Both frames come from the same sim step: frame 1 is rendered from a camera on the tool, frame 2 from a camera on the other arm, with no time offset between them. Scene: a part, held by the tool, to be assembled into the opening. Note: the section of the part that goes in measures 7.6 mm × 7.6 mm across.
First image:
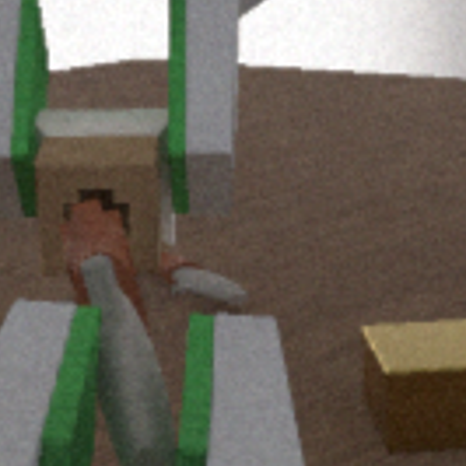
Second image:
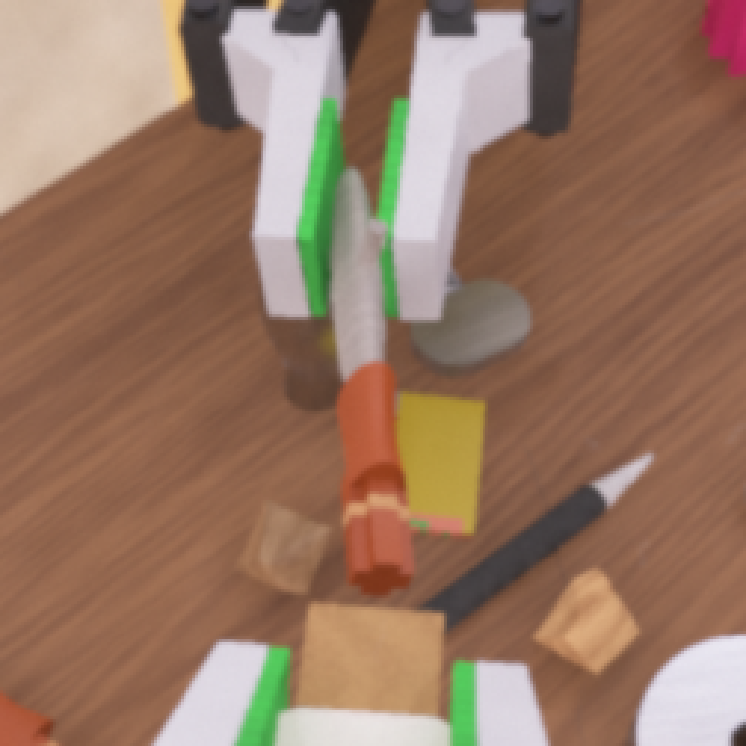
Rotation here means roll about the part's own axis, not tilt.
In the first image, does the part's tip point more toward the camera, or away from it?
away
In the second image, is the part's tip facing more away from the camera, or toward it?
toward
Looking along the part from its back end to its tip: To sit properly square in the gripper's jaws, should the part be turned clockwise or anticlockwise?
clockwise
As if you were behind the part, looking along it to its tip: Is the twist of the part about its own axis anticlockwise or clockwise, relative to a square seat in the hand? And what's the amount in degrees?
anticlockwise, 18 deg
